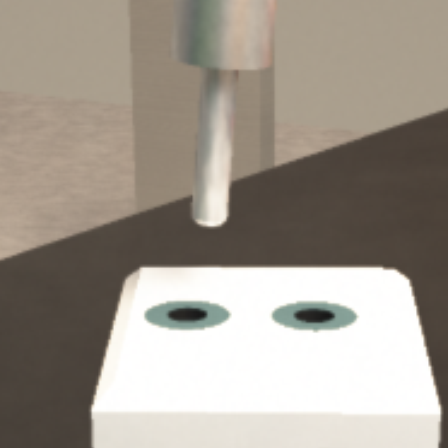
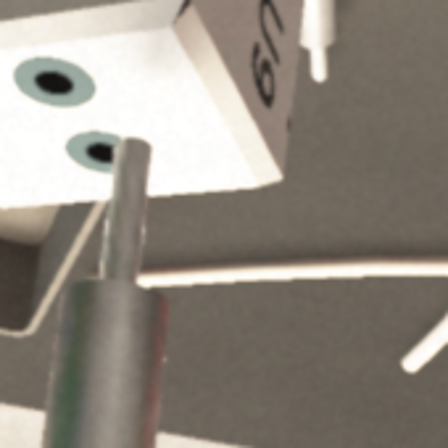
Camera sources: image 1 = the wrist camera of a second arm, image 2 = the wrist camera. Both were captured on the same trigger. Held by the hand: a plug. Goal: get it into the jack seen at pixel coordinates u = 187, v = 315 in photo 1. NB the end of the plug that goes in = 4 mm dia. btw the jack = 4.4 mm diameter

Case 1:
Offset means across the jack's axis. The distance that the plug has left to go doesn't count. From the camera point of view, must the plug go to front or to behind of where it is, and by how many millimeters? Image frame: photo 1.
To front, 10 mm
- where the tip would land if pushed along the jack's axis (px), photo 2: [146, 83]
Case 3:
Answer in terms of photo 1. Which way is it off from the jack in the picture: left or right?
Right
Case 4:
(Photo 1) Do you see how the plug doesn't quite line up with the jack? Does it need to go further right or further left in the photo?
It needs to go further left.
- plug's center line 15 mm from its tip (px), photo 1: [218, 87]
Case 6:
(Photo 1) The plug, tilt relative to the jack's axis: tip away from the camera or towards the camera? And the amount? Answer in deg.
1° towards
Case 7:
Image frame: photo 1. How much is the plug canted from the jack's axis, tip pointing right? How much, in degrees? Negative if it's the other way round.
-5
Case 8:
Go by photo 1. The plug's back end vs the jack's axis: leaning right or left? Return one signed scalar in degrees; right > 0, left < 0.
5
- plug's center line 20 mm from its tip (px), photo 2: [113, 319]
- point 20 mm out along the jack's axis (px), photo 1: [184, 131]
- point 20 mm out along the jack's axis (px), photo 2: [19, 244]
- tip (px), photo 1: [208, 222]
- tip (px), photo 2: [135, 141]
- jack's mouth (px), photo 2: [54, 82]
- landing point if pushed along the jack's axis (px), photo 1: [209, 284]
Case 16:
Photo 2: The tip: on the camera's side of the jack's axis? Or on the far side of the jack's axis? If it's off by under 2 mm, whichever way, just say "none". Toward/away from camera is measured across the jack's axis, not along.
camera's side
